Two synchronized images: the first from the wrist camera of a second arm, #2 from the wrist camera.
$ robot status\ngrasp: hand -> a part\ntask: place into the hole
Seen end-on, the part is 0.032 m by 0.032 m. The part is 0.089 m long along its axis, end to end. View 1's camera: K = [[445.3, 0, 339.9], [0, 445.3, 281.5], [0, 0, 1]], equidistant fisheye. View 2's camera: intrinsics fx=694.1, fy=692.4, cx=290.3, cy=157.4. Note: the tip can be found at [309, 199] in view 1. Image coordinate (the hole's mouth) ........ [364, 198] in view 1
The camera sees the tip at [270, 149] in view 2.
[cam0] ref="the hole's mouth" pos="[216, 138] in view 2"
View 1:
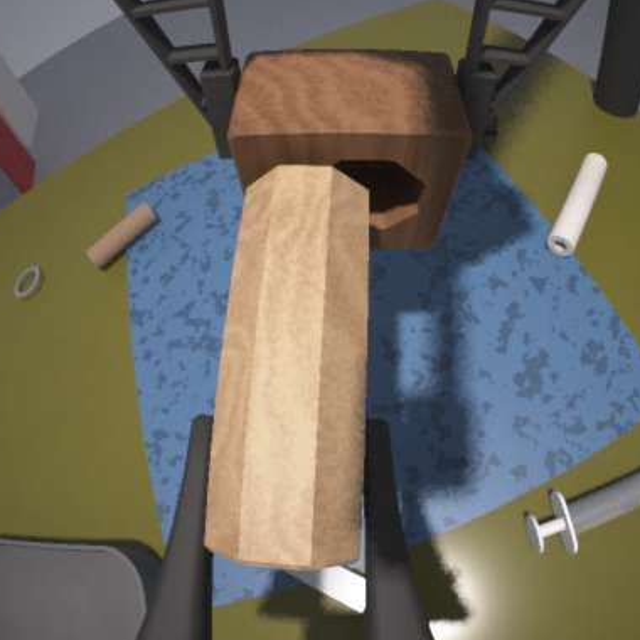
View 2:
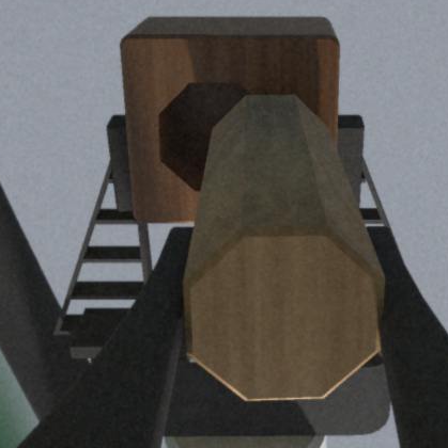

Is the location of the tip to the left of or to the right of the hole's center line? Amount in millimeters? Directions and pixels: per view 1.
Left, 15.4 mm

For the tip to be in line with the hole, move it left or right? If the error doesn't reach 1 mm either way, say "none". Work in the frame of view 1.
Right

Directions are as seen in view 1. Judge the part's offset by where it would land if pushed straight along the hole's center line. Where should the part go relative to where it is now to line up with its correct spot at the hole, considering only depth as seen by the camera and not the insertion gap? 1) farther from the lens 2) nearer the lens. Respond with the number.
1

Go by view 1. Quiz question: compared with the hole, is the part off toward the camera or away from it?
Toward it

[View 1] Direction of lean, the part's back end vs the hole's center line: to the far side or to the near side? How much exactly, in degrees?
Far side, 1°

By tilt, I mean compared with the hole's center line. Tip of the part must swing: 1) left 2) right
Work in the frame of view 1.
1

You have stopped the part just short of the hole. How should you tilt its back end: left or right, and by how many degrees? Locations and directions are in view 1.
Right, 2°
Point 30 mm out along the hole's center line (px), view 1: [367, 296]
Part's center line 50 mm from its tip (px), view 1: [294, 383]
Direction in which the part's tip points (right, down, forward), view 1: [0.04, -0.91, 0.41]
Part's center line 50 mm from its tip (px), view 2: [276, 221]
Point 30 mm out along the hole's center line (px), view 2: [205, 177]
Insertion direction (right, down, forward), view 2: [-0.01, -0.34, 0.94]
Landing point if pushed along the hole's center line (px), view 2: [270, 146]
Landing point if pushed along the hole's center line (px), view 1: [309, 193]

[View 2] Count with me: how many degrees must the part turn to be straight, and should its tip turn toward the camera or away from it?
2 degrees, toward the camera.

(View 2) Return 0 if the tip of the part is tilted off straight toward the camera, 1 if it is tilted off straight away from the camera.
1
